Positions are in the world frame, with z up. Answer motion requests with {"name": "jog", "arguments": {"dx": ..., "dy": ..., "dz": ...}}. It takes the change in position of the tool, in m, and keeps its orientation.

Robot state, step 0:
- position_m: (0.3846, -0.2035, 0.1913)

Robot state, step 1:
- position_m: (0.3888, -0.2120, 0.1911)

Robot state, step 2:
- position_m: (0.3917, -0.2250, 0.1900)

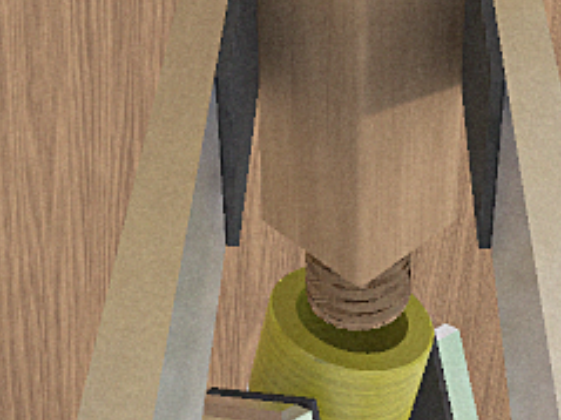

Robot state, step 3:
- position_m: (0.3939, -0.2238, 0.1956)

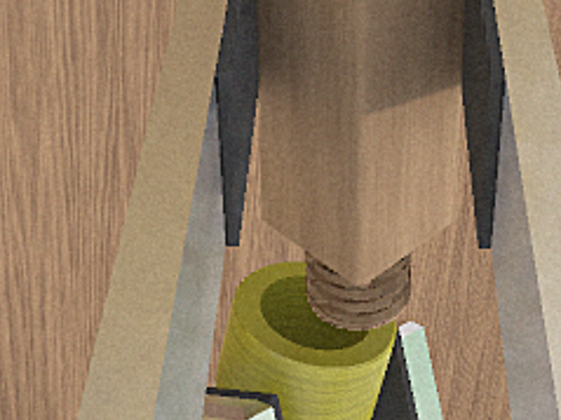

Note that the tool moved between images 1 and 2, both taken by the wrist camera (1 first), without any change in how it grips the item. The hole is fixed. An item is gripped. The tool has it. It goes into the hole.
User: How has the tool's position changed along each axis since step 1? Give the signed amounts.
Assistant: (0.0051, -0.0118, 0.0045)
